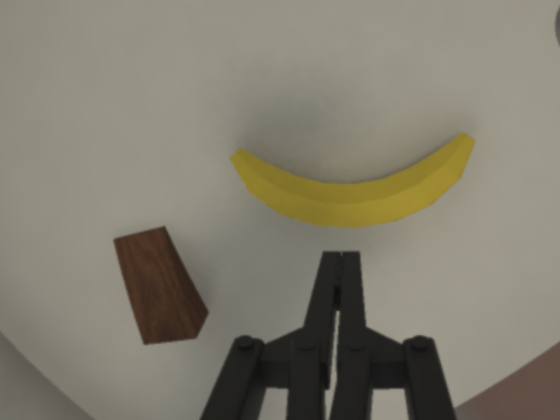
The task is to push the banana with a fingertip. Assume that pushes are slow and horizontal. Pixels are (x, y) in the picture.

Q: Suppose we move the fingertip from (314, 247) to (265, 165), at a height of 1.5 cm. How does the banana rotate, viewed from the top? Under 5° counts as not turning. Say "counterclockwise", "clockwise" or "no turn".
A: clockwise
